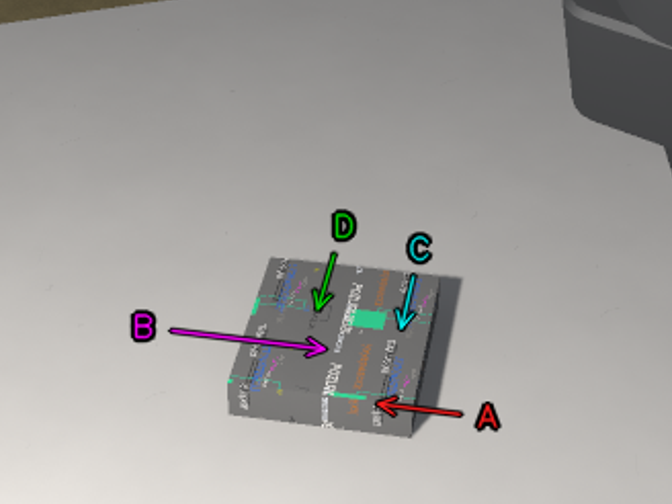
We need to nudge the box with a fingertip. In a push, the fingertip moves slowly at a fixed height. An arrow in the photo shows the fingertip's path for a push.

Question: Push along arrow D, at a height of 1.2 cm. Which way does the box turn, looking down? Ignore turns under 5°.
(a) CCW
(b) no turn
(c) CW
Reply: a
